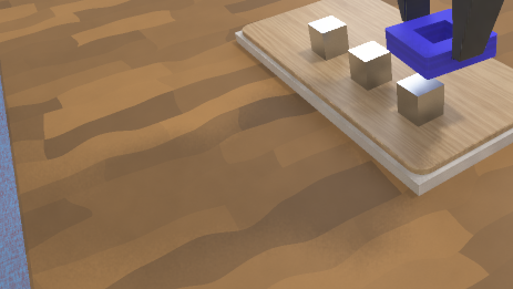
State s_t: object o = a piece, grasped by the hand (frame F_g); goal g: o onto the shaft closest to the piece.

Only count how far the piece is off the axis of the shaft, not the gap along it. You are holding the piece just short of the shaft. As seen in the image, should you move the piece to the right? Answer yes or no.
No
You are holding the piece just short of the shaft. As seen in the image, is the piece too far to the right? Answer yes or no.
Yes
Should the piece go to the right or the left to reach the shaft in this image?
The left
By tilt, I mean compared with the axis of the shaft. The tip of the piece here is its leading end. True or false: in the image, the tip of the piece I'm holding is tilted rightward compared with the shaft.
True
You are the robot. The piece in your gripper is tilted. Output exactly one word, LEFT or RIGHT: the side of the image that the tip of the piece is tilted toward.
RIGHT
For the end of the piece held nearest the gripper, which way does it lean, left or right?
left
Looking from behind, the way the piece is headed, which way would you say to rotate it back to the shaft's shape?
Counterclockwise.
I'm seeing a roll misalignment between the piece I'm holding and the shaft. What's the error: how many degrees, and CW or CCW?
8° CW
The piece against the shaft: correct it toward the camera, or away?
toward the camera
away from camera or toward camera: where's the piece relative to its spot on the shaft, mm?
away from camera, 8 mm
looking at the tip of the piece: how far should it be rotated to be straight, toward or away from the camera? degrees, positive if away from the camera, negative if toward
+2°
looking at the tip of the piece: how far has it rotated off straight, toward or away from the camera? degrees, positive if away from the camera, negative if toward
-2°
